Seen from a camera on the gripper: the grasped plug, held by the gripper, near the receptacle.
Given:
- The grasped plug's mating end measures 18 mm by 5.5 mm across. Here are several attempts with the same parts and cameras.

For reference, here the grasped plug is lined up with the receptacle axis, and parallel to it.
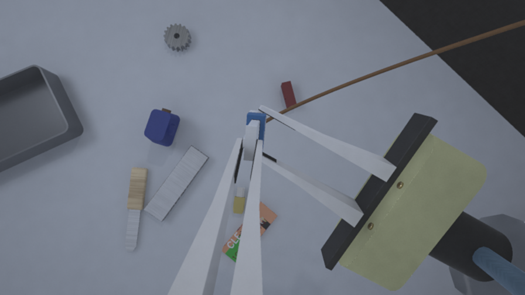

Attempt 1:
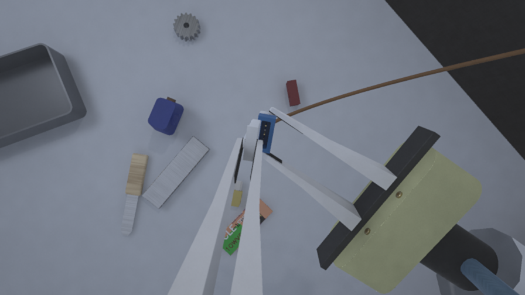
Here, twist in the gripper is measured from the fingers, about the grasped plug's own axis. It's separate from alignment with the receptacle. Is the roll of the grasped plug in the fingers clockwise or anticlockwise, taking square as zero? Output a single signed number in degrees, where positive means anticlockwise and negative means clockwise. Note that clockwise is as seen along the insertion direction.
-4
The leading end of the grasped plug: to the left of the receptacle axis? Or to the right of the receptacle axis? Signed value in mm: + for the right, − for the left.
-5.6
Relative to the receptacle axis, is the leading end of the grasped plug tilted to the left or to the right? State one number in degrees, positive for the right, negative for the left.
0
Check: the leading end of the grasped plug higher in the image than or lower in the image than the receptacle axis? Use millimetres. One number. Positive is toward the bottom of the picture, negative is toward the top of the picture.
-2.4
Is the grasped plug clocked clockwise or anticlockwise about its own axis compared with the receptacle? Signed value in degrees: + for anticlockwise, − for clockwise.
1
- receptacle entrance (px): (264, 134)
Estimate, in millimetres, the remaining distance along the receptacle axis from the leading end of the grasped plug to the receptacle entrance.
Hard to tell when looking along the axis: probably 0 to 14 mm. A look from the side would settle it.

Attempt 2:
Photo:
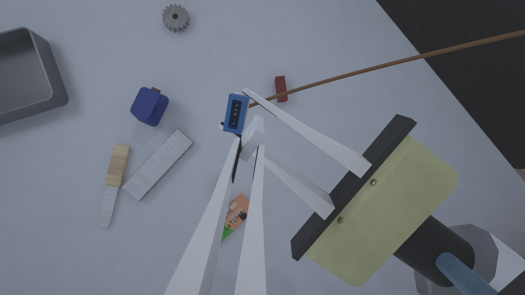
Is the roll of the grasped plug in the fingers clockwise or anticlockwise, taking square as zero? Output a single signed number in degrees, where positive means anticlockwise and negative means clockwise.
-28
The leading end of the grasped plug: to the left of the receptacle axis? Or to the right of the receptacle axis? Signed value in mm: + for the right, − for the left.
11.3
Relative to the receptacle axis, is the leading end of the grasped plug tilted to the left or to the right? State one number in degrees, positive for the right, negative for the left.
-4
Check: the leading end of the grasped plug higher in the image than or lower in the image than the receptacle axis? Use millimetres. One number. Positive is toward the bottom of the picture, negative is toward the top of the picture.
7.9
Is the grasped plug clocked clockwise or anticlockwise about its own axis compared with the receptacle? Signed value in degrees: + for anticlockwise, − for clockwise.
-21
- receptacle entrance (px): (234, 114)
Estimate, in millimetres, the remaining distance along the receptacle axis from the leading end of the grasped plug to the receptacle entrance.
Hard to tell when looking along the axis: probably 0 to 10 mm. A look from the side would settle it.

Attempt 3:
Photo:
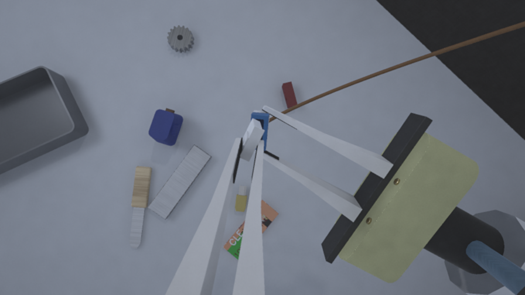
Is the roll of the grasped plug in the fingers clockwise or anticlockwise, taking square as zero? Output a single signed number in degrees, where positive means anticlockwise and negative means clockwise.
-22
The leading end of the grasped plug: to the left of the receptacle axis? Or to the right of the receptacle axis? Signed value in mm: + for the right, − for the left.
-4.5
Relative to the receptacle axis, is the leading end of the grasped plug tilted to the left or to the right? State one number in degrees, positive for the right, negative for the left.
-7
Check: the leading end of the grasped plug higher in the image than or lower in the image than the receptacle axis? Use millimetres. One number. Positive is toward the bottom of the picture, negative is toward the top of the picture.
-2.2
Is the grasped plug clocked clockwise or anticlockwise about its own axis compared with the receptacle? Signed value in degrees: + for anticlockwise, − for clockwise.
-22
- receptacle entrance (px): (258, 132)
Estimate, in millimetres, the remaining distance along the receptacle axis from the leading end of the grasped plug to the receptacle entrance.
Hard to tell when looking along the axis: probably 0 to 19 mm. A look from the side would settle it.

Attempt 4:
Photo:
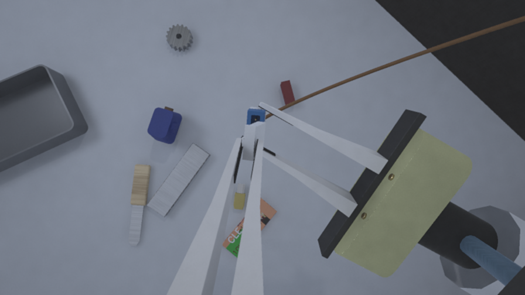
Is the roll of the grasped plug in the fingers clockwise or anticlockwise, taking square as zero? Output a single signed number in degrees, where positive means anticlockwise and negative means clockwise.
0
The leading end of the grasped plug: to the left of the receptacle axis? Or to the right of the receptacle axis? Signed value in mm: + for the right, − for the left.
4.8
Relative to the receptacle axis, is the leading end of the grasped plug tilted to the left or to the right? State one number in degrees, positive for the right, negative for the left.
9
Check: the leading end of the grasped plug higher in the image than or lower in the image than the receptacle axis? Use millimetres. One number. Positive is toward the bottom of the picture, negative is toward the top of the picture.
2.1
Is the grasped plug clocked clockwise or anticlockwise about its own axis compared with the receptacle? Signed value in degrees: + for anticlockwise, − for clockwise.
0
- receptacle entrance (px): (254, 128)
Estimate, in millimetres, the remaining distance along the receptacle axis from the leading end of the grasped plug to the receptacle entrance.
Hard to tell when looking along the axis: probably 1 to 22 mm. A look from the side would settle it.

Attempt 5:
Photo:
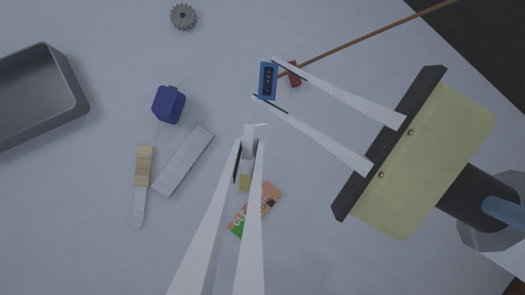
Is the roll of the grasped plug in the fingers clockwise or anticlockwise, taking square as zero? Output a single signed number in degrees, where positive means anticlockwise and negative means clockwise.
-1
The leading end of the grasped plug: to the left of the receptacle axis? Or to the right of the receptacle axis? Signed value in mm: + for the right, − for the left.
-1.7
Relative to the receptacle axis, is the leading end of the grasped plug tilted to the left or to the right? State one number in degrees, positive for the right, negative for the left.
16
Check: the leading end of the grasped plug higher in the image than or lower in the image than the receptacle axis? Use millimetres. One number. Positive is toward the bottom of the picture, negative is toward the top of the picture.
34.9
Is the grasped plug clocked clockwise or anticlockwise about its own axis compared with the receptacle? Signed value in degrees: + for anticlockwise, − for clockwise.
0
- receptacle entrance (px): (267, 81)
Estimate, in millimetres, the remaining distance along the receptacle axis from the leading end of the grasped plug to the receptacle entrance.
Hard to tell when looking along the axis: probably 1 to 21 mm. A look from the side would settle it.

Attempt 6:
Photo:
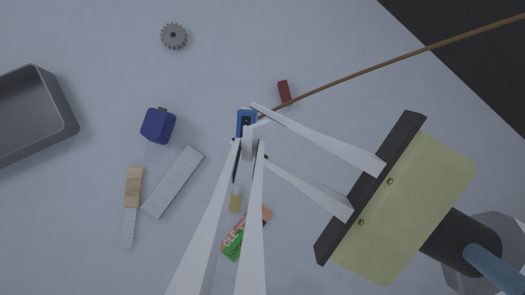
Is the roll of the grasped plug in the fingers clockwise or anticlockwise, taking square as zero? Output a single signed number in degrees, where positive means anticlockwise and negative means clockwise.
1
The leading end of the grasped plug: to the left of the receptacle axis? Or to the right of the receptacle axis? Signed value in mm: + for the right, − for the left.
15.0
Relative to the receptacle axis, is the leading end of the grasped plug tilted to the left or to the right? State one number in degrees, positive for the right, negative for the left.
22
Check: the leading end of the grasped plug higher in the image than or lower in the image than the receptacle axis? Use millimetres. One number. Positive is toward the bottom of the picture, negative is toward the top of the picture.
1.5
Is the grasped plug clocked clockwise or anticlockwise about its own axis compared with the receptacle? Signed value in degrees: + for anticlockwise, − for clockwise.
0
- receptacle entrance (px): (245, 130)
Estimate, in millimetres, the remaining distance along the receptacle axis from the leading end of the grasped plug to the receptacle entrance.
Hard to tell when looking along the axis: probably 0 to 11 mm. A look from the side would settle it.

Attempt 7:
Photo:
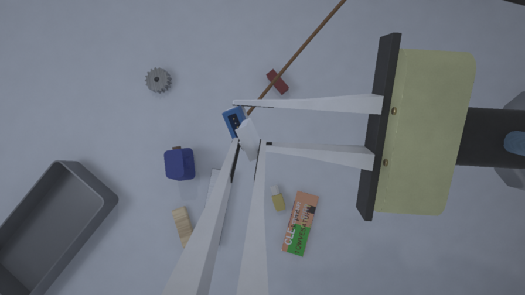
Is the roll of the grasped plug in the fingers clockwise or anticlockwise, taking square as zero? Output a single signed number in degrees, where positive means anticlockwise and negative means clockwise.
28
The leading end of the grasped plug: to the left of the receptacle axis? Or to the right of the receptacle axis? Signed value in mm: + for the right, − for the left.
10.6
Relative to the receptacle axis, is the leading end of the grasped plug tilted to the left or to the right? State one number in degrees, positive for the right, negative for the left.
0
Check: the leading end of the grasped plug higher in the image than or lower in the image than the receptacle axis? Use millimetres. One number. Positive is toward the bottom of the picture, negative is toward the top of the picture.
1.6
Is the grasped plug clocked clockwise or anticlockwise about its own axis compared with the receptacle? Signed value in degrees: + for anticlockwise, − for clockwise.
2
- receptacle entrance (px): (236, 127)
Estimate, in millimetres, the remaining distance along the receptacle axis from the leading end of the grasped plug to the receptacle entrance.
Hard to tell when looking along the axis: probably 0 to 13 mm. A look from the side would settle it.
